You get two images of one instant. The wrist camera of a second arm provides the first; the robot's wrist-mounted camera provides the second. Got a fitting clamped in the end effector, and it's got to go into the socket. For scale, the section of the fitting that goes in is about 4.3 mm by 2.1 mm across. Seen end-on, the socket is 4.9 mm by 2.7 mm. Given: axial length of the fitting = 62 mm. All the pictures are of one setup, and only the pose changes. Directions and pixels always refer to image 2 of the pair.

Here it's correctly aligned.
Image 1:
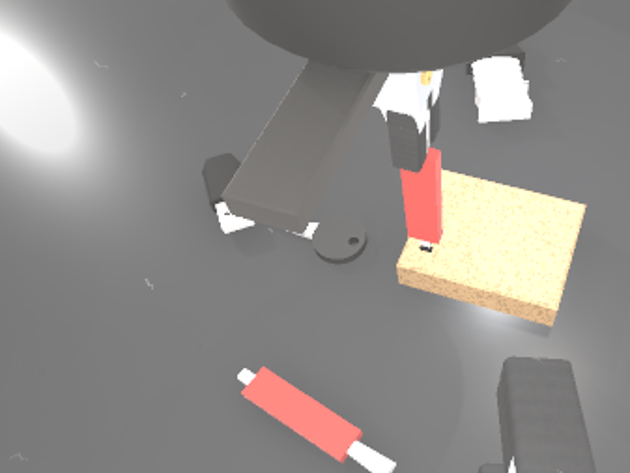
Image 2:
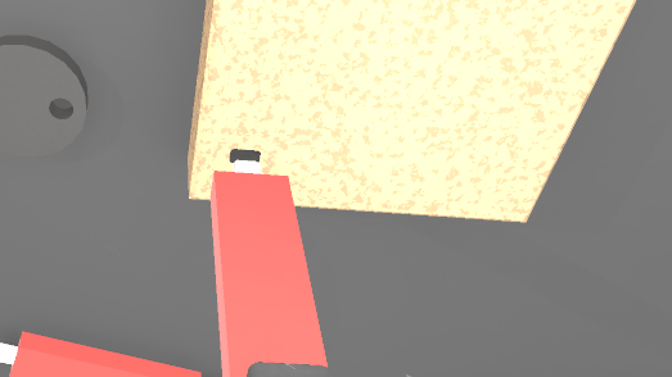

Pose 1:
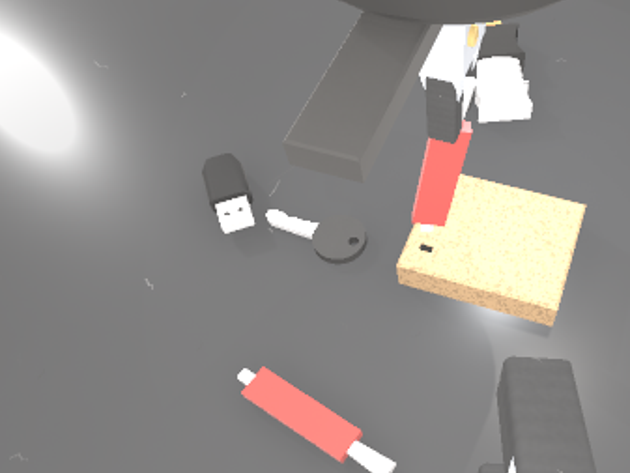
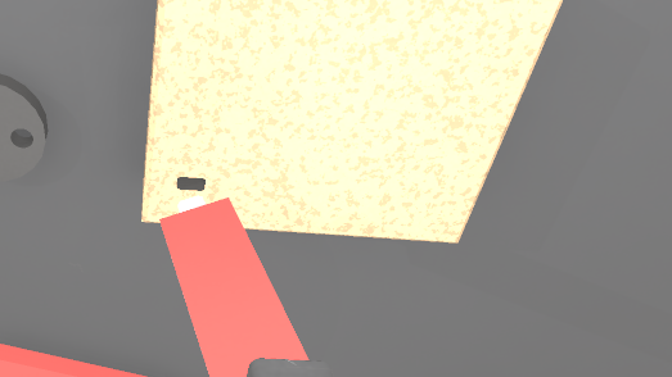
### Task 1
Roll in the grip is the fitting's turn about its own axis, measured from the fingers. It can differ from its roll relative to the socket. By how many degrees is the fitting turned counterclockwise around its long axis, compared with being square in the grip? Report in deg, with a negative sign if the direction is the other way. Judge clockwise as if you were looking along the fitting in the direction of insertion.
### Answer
18.2
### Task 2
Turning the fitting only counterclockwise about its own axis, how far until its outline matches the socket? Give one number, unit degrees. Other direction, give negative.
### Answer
-18.9
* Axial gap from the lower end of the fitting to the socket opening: 0.8 cm

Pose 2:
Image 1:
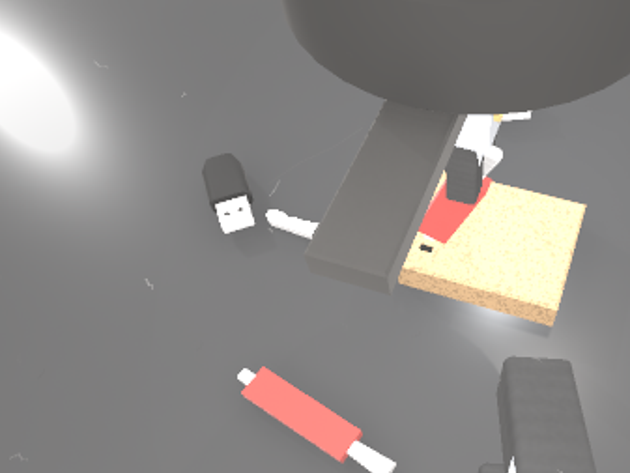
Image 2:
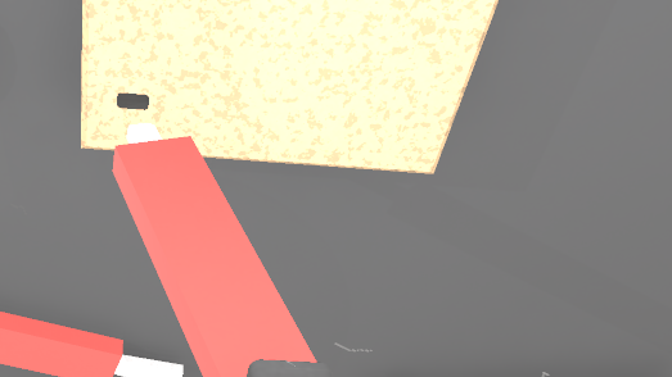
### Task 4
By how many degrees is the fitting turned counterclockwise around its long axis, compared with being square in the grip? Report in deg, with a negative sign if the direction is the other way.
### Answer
0.3
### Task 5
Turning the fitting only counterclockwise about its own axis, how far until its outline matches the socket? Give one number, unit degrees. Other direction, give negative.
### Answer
1.0
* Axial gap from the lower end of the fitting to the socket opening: 0.8 cm

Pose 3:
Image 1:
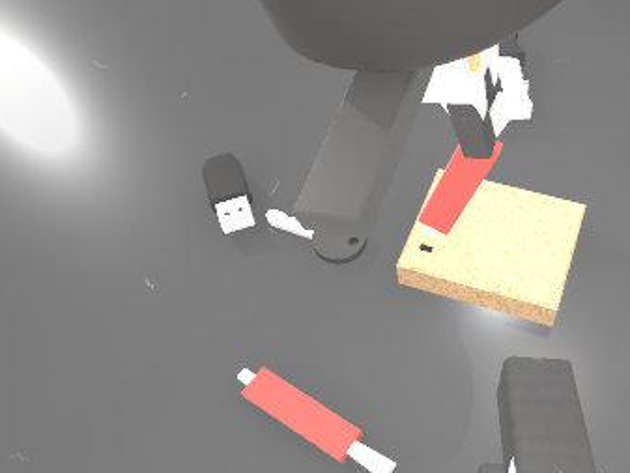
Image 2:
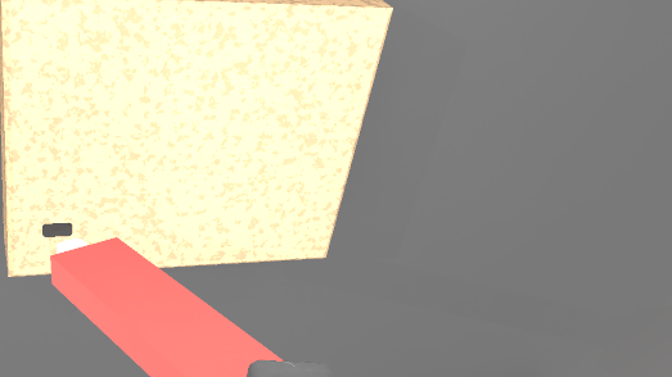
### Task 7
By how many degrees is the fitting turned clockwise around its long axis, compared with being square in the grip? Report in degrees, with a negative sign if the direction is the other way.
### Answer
3.8
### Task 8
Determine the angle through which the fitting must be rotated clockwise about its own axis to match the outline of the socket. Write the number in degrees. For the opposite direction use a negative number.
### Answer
1.6
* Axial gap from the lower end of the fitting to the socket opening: 0.7 cm

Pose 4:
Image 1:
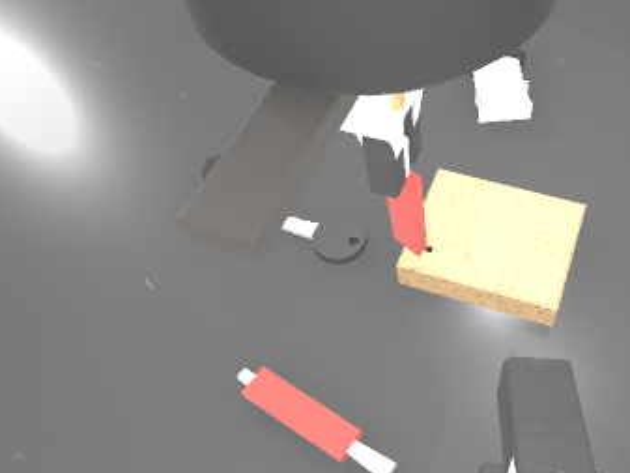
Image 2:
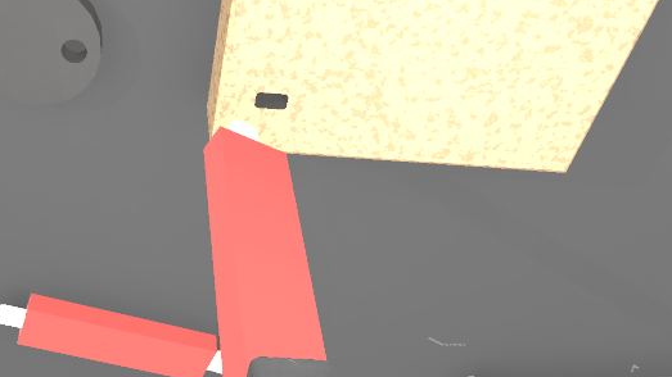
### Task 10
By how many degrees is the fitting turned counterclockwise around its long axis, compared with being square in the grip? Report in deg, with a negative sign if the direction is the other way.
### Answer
-22.5
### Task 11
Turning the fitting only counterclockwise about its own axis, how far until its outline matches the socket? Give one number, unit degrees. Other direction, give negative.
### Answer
22.6
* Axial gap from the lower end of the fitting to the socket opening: 0.2 cm

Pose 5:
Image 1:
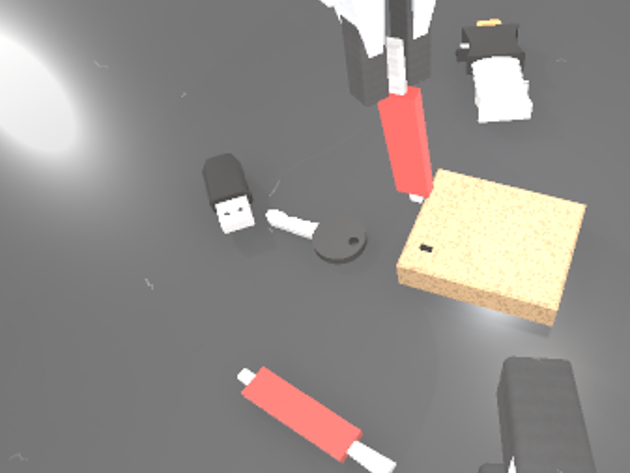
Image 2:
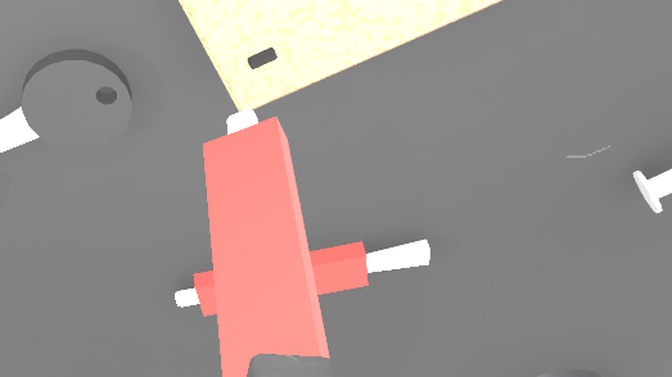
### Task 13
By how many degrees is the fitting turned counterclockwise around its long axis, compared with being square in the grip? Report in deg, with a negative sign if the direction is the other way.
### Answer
31.1
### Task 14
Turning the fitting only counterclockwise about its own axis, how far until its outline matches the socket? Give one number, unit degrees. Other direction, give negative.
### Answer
0.9
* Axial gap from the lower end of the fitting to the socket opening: 2.0 cm
